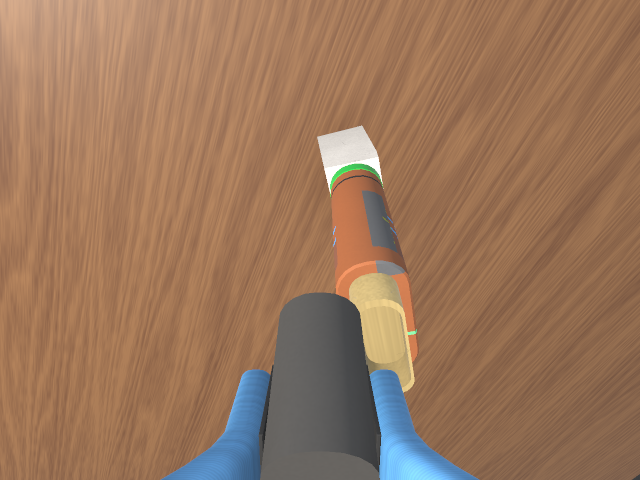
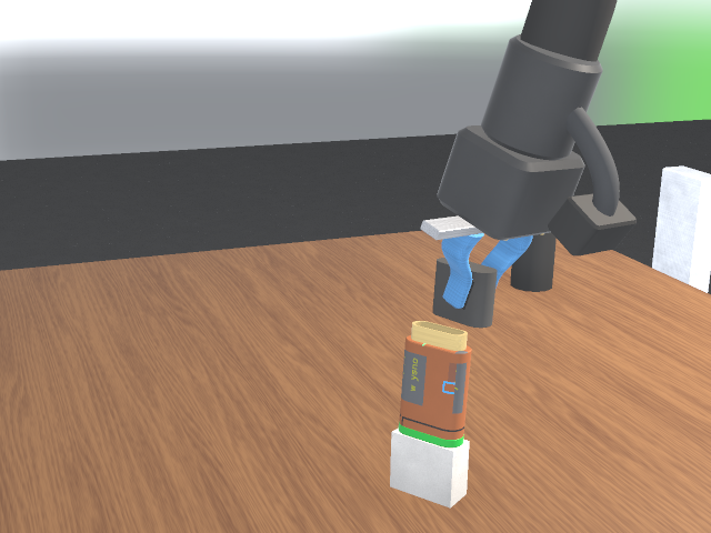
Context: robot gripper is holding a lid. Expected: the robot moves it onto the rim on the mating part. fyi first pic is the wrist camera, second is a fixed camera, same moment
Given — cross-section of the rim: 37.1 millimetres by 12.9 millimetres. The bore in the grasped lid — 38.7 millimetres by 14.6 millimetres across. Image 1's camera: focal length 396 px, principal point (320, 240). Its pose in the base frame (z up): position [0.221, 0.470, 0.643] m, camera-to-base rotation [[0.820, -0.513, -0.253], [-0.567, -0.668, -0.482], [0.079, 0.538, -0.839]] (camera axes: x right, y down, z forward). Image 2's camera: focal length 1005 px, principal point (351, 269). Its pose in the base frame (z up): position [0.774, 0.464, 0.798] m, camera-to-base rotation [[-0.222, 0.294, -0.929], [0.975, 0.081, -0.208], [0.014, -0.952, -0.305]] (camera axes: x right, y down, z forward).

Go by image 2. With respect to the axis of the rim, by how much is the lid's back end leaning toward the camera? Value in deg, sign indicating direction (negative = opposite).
0

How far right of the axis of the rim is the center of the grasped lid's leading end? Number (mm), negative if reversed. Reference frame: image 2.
+13.2

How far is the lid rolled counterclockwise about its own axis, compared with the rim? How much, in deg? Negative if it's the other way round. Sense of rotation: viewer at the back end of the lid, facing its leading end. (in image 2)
-13

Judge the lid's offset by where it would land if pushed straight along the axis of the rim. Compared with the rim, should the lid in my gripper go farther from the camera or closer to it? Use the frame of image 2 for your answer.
It should go closer to the camera.

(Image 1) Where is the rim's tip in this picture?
(384, 352)

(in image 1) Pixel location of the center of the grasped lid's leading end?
(319, 357)

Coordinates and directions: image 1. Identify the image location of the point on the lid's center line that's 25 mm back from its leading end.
(319, 461)

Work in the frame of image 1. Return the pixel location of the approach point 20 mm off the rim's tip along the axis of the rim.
(397, 424)

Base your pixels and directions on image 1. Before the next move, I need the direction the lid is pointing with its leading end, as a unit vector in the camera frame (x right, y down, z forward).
[0.00, -0.56, 0.83]

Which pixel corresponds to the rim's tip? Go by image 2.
(439, 328)

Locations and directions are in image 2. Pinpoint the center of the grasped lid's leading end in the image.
(461, 318)

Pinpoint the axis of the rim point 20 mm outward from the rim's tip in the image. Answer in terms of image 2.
(442, 297)

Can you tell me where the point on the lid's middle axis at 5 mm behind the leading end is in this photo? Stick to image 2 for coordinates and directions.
(462, 310)

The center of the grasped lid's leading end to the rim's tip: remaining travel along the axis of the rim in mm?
4.2 mm

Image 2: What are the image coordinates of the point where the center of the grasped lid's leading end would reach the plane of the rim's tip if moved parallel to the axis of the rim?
(461, 324)

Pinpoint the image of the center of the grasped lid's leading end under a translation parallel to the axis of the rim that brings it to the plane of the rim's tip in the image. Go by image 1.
(319, 344)

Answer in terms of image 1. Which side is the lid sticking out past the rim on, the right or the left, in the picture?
left

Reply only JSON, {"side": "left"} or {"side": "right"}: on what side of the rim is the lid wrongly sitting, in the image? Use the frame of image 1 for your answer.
{"side": "left"}
